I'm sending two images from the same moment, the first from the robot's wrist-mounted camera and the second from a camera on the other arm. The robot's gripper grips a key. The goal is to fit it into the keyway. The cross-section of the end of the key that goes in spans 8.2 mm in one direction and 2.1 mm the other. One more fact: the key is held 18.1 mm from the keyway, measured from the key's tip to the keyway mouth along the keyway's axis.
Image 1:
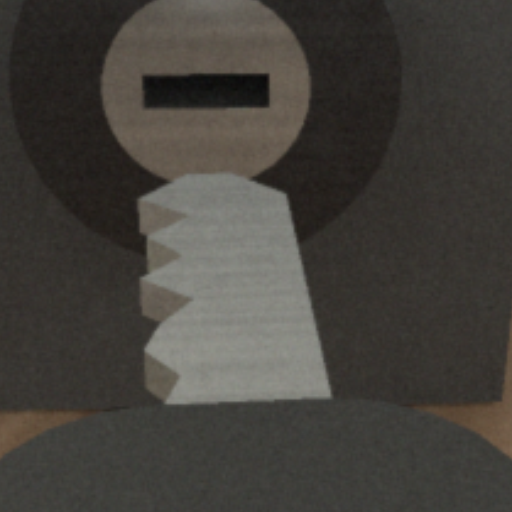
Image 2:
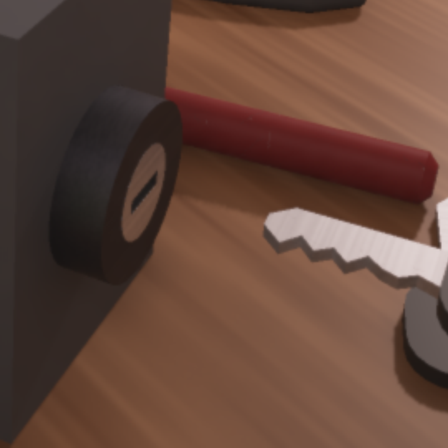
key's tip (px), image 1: [209, 190]
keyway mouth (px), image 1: [206, 91]
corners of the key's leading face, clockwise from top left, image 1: [187, 174], [230, 172], [230, 205], [188, 207]
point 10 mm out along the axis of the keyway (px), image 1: [206, 150]
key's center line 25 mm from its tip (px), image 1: [239, 442]
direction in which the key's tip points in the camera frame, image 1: [-0.08, -0.56, 0.83]
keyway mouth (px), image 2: [144, 192]
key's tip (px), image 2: [266, 224]
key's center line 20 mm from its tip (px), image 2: [412, 267]
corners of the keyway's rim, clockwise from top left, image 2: [157, 169], [156, 183], [130, 216], [131, 201]
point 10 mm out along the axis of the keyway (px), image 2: [209, 213]
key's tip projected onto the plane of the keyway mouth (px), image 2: [145, 185]
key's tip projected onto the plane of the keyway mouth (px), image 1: [208, 76]

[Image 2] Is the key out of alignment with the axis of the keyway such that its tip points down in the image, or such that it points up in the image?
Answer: down

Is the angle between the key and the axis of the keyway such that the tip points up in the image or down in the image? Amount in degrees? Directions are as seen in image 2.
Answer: down, 2 degrees

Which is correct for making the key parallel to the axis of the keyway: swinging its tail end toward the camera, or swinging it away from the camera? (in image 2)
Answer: toward
